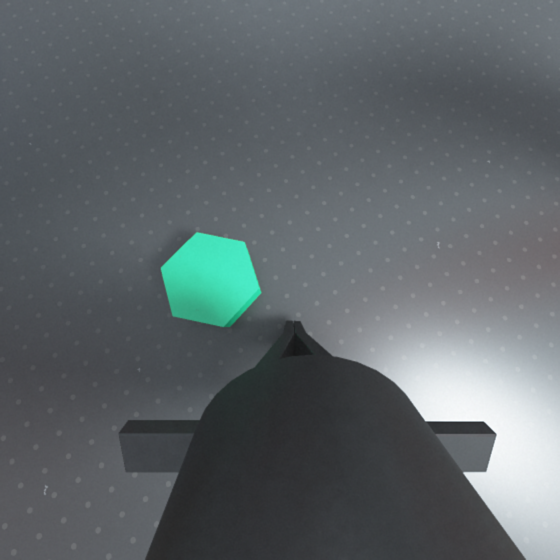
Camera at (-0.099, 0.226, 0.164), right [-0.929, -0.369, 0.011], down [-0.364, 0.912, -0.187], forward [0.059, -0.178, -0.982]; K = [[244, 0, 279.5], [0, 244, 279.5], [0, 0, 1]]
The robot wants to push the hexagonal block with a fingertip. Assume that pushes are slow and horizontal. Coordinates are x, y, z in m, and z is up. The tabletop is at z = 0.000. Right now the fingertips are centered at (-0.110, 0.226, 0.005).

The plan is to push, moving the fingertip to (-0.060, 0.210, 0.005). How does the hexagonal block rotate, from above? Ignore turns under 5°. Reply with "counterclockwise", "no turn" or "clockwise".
counterclockwise

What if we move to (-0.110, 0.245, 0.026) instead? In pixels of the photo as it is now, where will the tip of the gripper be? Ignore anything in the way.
(282, 367)

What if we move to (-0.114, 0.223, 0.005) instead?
(300, 331)

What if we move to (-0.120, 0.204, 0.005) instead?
(319, 306)

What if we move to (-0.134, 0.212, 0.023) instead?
(342, 326)
